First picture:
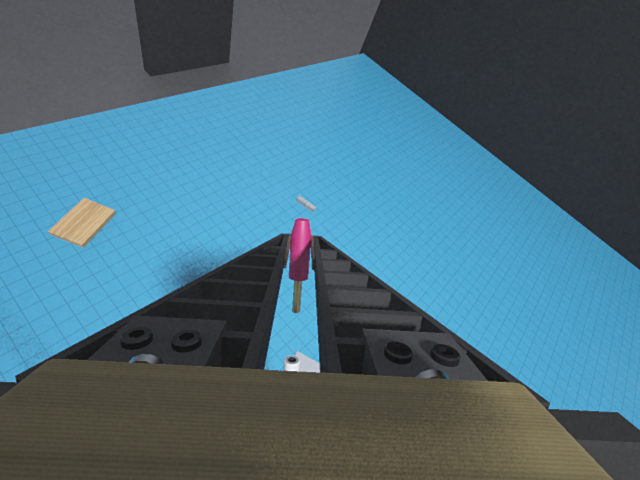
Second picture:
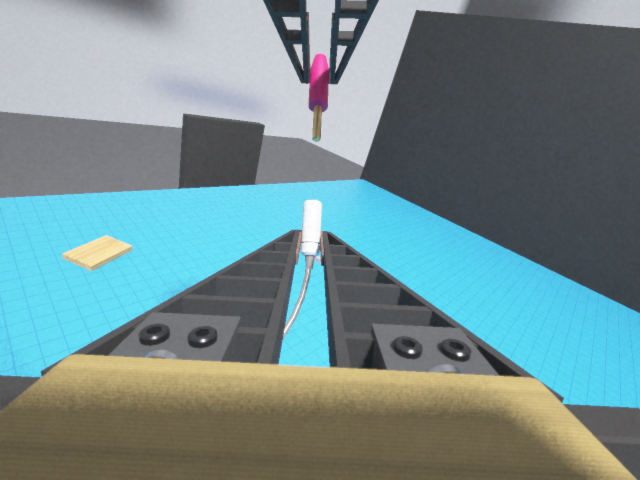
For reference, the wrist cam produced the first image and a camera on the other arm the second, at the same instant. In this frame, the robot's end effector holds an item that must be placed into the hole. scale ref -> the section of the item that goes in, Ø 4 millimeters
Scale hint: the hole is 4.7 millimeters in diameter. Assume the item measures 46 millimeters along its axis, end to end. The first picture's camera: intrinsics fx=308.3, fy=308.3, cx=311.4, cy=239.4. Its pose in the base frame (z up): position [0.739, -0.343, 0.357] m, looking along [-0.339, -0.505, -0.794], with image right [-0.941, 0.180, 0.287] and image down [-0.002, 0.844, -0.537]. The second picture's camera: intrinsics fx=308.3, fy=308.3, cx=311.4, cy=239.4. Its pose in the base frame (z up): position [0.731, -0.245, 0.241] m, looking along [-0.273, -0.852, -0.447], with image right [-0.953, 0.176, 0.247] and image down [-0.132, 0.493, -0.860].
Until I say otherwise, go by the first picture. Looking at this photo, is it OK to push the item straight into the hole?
Not yet. Move the item 3.7 mm away from the camera. Then push it straight in.
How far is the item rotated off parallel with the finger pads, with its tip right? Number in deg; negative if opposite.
0
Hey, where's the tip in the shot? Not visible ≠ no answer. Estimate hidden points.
(296, 312)
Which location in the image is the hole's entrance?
(292, 359)
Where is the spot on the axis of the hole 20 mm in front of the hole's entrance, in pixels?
(294, 325)
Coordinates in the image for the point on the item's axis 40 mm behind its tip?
(301, 232)
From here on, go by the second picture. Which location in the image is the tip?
(316, 140)
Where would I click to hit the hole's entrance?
(312, 202)
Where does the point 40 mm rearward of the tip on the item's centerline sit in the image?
(319, 68)
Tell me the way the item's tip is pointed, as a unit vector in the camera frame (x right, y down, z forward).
[-0.05, 0.97, -0.23]
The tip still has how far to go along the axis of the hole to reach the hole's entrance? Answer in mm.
29.7 mm
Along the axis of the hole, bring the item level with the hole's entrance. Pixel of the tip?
(313, 199)
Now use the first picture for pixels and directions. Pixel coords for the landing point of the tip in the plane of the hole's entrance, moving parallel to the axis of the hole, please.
(292, 364)
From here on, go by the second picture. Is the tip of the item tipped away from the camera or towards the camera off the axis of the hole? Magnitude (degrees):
0°
